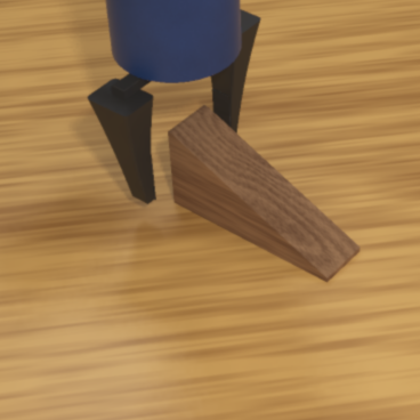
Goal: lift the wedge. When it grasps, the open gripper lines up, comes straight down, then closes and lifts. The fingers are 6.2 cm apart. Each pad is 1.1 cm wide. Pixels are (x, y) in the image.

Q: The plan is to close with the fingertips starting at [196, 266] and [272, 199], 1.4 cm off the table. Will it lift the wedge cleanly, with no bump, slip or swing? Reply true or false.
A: false
